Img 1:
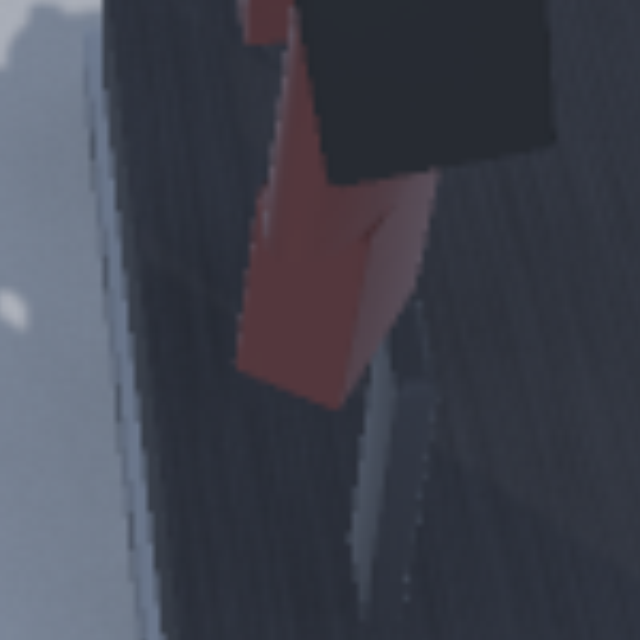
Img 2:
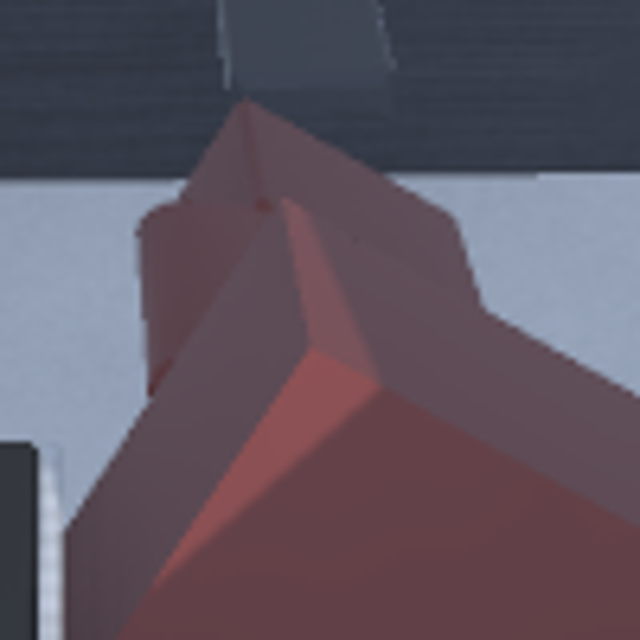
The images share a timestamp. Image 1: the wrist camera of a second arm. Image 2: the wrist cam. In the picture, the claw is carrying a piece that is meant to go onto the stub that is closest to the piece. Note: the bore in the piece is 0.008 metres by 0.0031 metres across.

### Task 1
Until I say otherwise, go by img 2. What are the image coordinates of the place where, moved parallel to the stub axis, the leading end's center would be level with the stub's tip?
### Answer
x=310, y=205
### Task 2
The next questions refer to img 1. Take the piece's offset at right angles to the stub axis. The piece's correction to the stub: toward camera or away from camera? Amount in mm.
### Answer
Away from camera, 1.1 mm.
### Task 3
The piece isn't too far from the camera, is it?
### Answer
No, it isn't.
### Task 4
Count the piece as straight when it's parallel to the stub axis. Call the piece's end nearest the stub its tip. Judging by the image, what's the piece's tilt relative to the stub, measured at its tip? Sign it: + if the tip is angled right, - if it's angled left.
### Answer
-3°
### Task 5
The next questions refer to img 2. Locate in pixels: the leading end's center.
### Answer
x=311, y=216
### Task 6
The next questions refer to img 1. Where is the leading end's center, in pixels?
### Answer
x=326, y=327
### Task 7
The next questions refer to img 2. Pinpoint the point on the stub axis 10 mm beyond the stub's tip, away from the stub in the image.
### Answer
x=325, y=182
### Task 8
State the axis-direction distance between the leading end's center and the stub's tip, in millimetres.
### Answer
1.4 mm
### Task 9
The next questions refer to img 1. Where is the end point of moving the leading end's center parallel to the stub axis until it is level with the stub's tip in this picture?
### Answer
x=324, y=344
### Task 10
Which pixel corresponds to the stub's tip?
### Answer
x=409, y=340
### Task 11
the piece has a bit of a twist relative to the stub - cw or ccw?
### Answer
cw
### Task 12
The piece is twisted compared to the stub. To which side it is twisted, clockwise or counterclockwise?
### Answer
Clockwise
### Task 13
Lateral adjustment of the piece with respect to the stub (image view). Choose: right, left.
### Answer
Right
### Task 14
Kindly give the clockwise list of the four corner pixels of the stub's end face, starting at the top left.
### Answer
x=388, y=300, x=414, y=299, x=431, y=381, x=404, y=382
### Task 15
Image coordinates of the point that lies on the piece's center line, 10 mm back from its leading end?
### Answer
x=347, y=203
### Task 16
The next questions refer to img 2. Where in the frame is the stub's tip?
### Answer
x=312, y=100
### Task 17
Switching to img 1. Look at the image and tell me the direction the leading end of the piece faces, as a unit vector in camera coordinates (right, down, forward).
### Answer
[-0.07, 0.65, 0.76]
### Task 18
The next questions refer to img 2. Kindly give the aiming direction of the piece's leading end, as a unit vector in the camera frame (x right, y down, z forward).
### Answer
[0.06, -0.43, 0.90]
